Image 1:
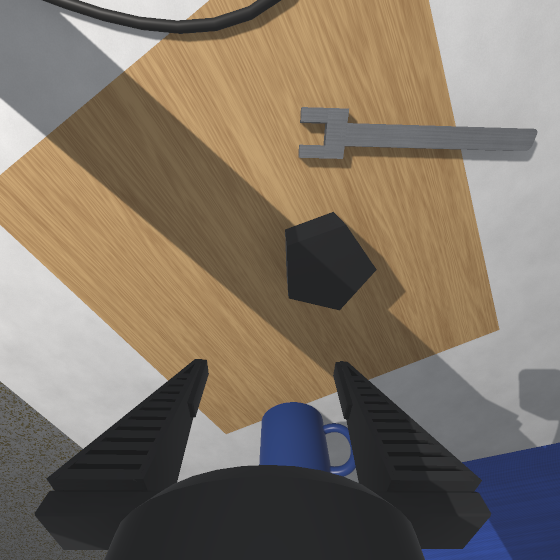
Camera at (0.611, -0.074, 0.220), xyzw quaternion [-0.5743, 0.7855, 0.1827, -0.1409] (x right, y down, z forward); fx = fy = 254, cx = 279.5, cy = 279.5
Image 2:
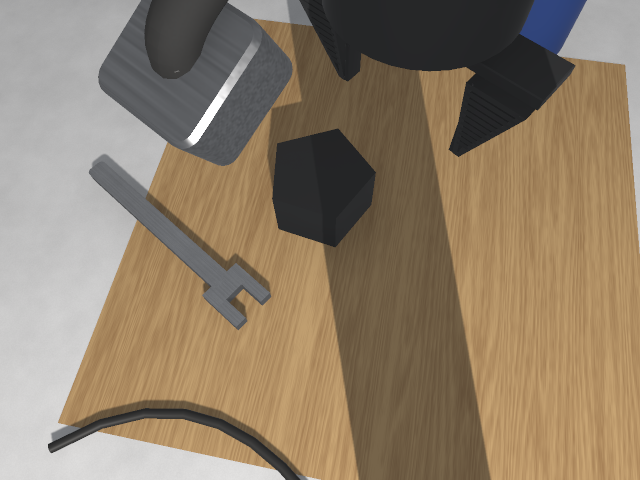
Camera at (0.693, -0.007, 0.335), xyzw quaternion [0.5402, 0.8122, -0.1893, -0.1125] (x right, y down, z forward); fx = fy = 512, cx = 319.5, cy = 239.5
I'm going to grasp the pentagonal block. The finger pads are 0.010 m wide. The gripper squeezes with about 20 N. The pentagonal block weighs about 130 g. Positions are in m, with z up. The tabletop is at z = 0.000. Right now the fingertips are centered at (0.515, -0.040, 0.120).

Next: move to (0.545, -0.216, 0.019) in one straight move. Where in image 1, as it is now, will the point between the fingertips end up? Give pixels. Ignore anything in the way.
(483, 182)

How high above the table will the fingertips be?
0.019 m

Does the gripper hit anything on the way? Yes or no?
No

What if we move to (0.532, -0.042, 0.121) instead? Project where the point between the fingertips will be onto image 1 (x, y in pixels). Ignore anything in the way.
(264, 344)

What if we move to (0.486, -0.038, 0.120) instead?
(283, 403)

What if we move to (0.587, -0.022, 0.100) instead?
(190, 241)

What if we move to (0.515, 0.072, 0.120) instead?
(88, 410)

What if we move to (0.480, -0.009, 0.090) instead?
(246, 380)

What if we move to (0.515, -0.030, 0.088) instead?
(256, 334)

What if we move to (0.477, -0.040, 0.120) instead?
(291, 412)
